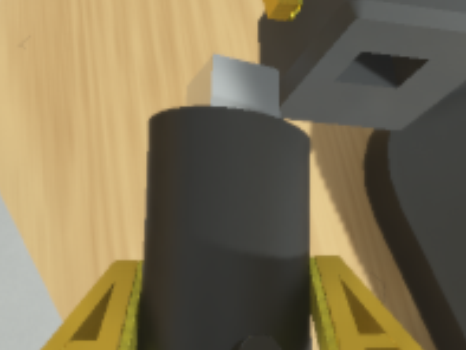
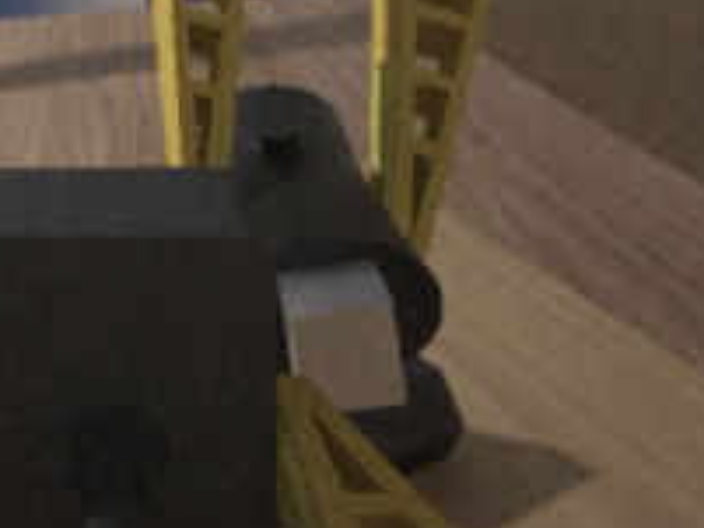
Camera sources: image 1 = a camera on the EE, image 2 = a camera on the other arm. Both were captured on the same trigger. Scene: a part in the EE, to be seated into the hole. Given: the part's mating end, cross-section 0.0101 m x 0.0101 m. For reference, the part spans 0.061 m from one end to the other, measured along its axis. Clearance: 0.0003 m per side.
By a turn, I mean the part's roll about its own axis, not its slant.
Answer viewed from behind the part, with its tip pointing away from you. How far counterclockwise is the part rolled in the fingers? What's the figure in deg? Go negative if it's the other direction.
-24
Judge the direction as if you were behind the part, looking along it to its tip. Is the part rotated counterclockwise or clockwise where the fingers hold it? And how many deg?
clockwise, 24°
